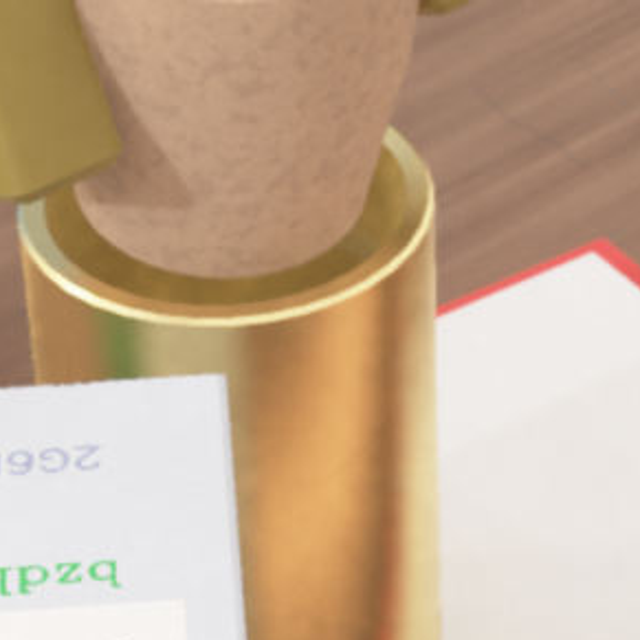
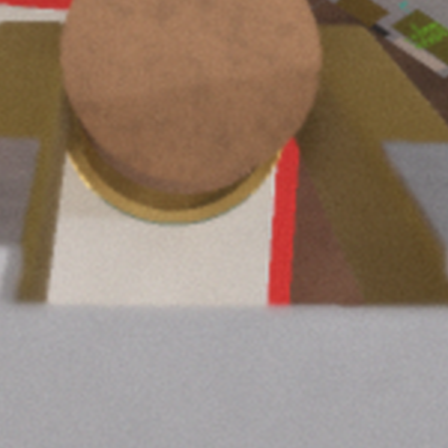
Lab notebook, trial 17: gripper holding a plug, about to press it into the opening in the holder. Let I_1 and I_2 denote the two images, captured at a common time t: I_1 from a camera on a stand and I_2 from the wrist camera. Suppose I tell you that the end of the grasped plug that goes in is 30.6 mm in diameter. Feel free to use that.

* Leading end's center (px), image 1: [220, 179]
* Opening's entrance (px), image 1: [225, 197]
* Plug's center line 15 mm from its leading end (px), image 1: [225, 38]
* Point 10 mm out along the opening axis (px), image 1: [219, 97]
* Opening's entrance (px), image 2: [174, 107]
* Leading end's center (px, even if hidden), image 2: [176, 107]
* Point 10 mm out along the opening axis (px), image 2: [178, 101]
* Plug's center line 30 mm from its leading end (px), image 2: [190, 53]
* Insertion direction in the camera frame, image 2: [-0.03, 0.19, 0.98]
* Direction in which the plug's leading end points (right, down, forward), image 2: [-0.03, 0.32, 0.95]
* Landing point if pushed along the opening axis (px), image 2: [175, 108]
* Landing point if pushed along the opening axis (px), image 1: [221, 197]

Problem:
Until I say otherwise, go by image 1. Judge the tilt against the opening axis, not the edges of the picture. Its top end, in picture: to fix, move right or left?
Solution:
left

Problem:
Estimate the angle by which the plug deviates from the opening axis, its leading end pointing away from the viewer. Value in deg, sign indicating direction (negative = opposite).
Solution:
6

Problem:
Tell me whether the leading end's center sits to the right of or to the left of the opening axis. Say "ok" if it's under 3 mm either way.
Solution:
ok

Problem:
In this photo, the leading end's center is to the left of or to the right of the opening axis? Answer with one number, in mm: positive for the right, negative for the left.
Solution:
0
